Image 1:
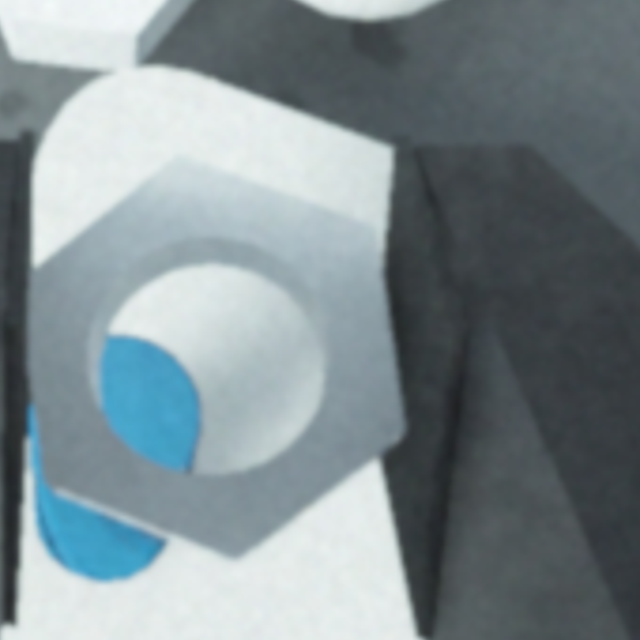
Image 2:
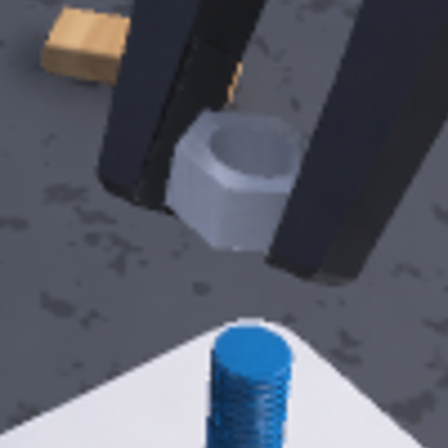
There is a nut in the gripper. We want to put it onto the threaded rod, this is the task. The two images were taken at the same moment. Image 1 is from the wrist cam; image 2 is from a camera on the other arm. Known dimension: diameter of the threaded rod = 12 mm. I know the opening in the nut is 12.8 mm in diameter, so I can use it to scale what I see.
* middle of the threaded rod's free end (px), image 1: (115, 414)
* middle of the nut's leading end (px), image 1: (210, 375)
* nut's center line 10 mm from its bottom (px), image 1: (208, 356)
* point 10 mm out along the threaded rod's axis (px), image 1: (119, 381)
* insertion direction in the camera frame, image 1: [0.09, 0.18, 0.98]
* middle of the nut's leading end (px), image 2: (240, 210)
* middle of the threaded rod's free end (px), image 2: (252, 350)
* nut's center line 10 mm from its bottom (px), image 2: (253, 152)
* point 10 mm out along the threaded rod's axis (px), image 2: (256, 298)
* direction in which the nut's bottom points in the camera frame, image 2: [-0.12, 0.90, 0.42]
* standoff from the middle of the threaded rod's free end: 22.2 mm
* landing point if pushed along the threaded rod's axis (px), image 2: (230, 327)
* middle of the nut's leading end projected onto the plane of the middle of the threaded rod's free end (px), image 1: (189, 451)
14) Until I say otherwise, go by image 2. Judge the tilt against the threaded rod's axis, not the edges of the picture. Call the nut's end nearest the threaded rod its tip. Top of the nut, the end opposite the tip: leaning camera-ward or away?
Away
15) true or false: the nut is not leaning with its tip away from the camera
true
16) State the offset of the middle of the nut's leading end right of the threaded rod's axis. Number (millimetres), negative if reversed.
-3.4
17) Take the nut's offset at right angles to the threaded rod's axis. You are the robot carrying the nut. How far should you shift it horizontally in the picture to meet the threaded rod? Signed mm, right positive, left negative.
+3.4 mm
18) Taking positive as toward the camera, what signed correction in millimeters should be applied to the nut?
+4.3 mm
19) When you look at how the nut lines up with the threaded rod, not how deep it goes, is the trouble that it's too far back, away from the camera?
Yes
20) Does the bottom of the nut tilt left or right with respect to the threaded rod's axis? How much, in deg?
7 deg left
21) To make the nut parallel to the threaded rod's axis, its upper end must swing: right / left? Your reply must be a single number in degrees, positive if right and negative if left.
-7
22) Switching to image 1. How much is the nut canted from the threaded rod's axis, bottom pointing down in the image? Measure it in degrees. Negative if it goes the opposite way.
-7
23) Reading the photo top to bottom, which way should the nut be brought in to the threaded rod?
Toward the top
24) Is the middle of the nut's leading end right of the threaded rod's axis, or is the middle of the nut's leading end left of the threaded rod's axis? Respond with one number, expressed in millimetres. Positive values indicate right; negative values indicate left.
4.8
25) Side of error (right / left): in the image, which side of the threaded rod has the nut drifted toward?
Right
